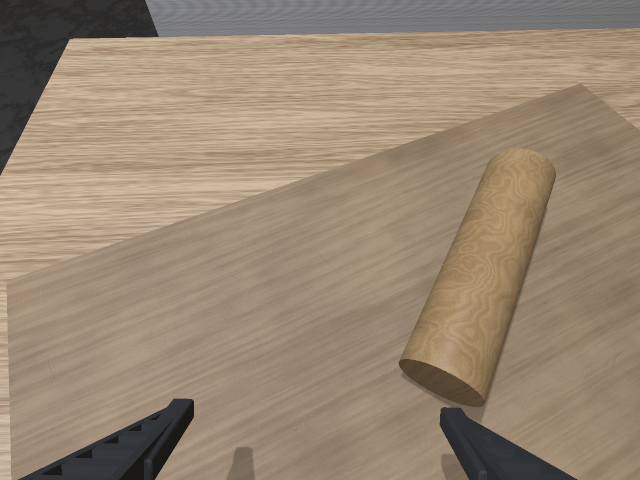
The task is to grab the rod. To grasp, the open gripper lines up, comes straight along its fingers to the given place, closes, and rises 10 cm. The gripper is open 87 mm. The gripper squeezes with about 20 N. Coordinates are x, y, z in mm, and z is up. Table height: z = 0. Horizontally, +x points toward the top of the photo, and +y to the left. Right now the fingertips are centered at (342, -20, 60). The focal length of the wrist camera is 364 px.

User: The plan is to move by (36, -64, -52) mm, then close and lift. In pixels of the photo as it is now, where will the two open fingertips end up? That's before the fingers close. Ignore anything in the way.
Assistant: (356, 344) and (520, 349)

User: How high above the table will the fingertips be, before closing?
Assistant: 8 mm

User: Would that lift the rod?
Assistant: Yes

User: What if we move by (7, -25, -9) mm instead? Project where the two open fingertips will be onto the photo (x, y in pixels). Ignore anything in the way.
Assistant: (268, 392) and (495, 399)

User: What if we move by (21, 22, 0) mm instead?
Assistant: (146, 347) and (373, 355)

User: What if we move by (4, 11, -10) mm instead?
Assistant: (175, 401) and (401, 408)

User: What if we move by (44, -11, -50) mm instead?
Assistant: (255, 328) and (418, 333)
